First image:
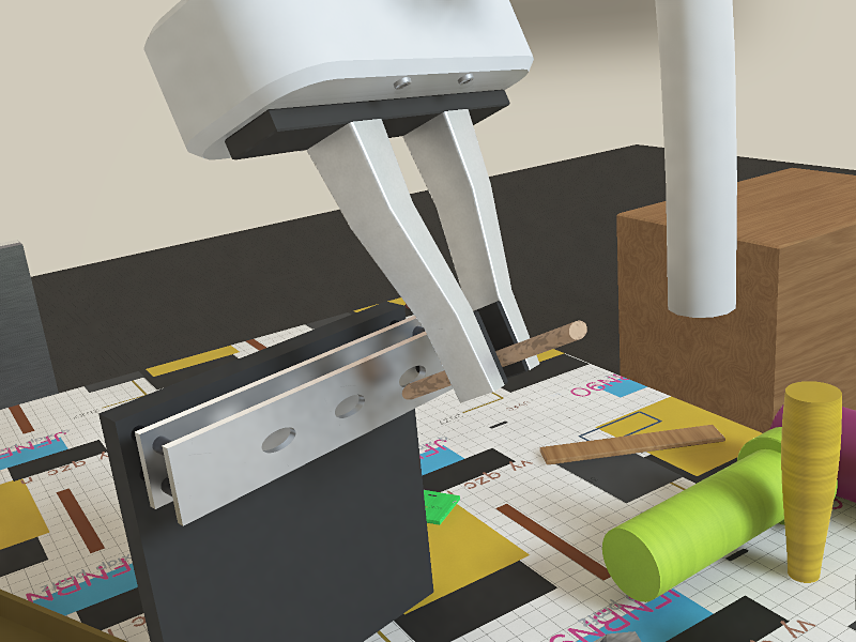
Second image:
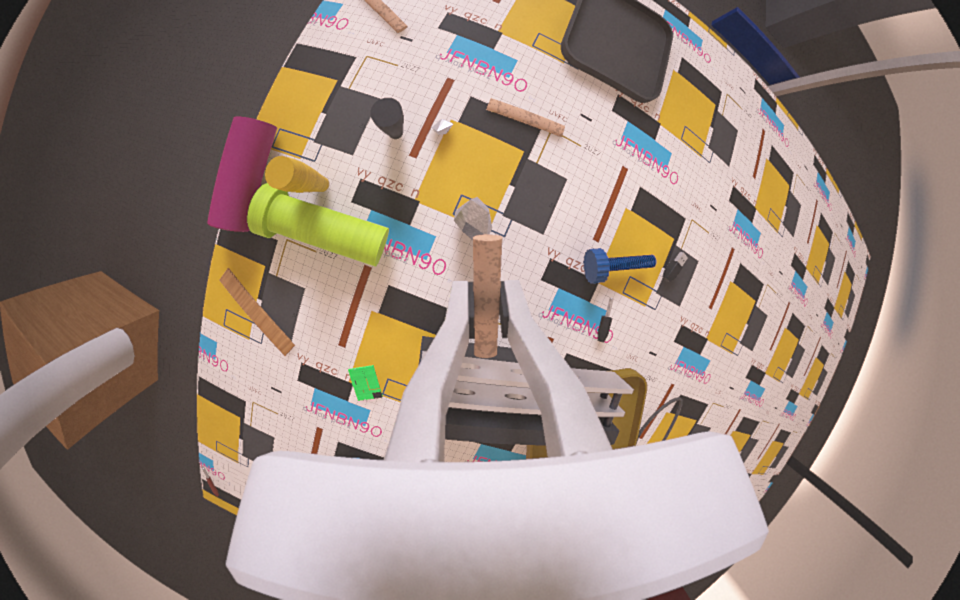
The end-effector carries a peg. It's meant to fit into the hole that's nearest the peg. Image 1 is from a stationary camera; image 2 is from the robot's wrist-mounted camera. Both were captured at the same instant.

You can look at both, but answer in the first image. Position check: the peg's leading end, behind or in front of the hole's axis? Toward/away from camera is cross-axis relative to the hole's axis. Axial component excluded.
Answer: In front
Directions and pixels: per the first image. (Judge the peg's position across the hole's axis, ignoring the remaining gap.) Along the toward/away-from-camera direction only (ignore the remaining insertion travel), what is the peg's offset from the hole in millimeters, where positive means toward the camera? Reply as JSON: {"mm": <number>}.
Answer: {"mm": 6.0}
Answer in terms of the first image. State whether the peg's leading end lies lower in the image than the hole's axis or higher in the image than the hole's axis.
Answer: Lower
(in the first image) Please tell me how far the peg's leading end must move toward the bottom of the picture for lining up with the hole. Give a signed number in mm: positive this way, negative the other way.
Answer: -4.6
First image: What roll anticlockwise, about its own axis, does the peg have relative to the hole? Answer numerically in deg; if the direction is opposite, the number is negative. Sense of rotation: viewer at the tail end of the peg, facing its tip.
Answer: -2.7
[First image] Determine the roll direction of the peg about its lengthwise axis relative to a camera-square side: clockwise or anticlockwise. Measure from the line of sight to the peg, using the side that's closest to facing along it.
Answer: Anticlockwise
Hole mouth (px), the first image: [412, 376]
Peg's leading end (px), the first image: [412, 390]
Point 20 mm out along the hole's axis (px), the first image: [456, 389]
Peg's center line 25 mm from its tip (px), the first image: [470, 369]
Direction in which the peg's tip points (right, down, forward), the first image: [-0.74, 0.31, 0.60]
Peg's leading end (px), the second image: [485, 354]
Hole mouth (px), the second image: [468, 366]
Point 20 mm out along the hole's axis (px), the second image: [475, 328]
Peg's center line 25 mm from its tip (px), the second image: [486, 316]
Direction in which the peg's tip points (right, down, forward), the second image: [0.00, 0.78, 0.63]
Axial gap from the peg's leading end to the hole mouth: 7.3 mm
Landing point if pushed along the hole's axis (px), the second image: [483, 367]
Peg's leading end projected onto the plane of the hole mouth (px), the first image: [396, 385]
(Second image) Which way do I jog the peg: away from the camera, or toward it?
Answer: toward
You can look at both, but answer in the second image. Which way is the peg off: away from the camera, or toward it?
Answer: away
